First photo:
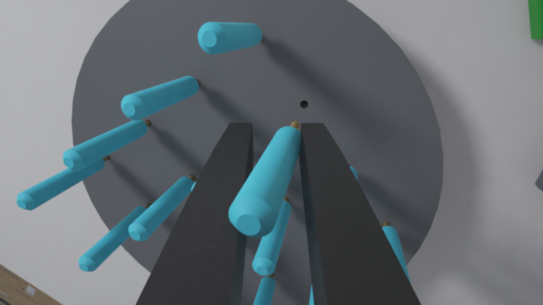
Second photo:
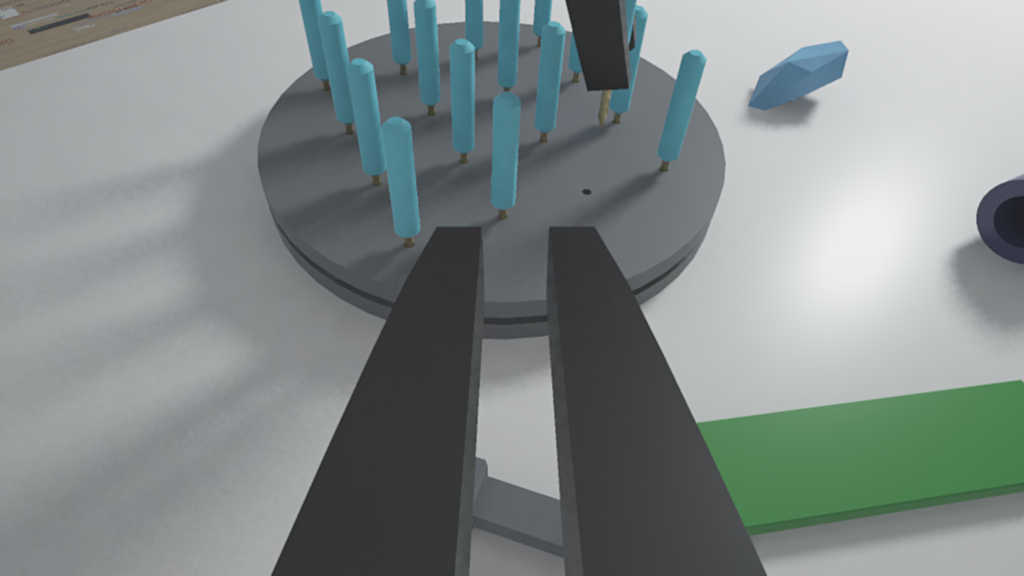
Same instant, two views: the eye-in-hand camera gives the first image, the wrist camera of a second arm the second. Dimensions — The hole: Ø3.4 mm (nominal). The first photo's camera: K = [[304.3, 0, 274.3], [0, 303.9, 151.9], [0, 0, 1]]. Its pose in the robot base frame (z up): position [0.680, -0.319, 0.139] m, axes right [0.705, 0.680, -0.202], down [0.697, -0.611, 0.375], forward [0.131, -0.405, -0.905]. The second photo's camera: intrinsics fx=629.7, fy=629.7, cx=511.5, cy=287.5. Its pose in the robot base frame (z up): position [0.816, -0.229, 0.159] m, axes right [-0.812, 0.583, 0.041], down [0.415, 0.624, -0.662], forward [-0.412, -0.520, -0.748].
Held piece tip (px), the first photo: (297, 121)
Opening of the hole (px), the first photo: (304, 104)
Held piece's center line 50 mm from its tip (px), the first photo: (258, 204)
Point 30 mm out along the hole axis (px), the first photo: (293, 126)
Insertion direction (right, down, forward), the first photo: [0.20, -0.38, 0.90]
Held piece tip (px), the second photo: (600, 127)
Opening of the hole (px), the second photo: (586, 191)
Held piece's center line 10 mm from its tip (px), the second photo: (605, 99)
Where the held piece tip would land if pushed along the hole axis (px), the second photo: (589, 193)
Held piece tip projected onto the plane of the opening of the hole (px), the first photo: (306, 102)
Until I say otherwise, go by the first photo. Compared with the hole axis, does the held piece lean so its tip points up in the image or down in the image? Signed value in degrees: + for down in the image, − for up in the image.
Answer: 0
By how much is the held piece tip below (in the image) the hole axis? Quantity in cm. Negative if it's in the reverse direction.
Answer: -0.1
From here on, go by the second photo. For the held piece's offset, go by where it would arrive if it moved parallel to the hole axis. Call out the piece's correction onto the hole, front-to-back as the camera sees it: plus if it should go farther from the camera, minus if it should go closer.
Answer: +1 mm
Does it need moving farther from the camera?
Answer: Yes.
